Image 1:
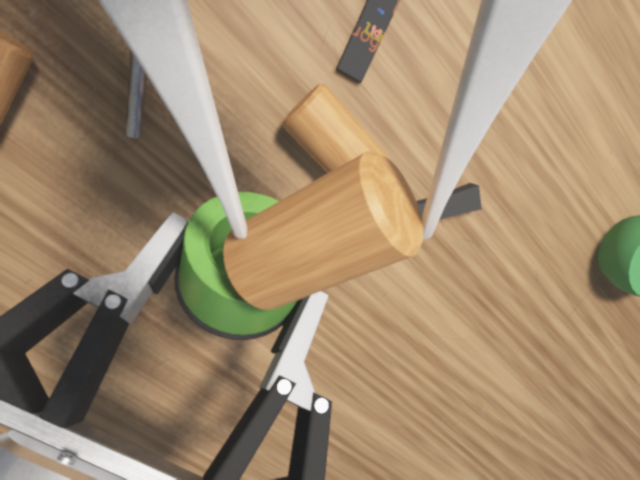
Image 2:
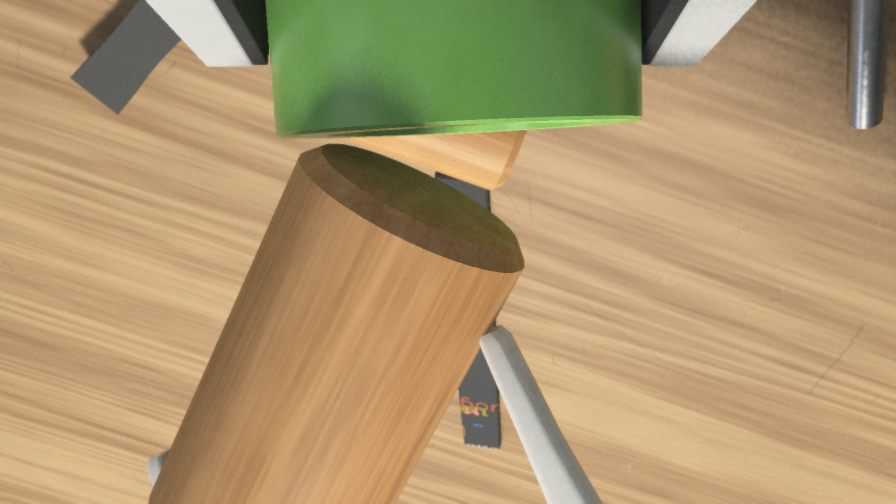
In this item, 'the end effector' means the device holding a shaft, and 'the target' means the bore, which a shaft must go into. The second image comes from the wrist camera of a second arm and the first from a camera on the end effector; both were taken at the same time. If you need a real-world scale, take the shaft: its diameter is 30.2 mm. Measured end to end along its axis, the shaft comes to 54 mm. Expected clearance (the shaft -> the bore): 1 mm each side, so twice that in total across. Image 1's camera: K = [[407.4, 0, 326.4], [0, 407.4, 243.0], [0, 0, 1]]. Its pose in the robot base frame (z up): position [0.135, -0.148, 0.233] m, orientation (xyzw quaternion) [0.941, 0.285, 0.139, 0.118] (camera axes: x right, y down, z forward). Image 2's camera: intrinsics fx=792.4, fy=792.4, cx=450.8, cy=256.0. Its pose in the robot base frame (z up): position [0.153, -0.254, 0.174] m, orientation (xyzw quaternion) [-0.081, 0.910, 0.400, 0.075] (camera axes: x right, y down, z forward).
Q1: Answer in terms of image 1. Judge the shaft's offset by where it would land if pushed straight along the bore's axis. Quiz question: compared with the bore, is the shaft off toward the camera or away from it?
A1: Toward it

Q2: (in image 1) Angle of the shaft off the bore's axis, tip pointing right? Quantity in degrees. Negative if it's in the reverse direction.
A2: -30
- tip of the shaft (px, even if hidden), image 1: x=256, y=267
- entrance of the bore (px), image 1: x=255, y=243
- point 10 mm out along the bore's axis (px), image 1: x=261, y=227
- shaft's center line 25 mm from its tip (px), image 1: x=313, y=240
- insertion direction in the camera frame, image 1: [-0.35, 0.55, 0.76]
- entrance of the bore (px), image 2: x=458, y=129
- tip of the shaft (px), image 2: x=421, y=193
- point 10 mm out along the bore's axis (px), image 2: x=462, y=202
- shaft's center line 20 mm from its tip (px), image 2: x=354, y=331
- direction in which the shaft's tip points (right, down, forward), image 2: [0.44, -0.86, -0.26]
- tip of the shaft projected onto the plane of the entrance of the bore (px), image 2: x=418, y=129
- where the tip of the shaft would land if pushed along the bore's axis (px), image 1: x=251, y=278

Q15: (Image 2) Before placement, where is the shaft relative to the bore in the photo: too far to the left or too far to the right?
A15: It's too far to the left.

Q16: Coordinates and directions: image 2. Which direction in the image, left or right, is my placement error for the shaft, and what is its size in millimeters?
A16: Left, 5.2 mm

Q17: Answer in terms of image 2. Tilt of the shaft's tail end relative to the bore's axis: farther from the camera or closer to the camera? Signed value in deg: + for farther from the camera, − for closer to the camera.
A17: 10
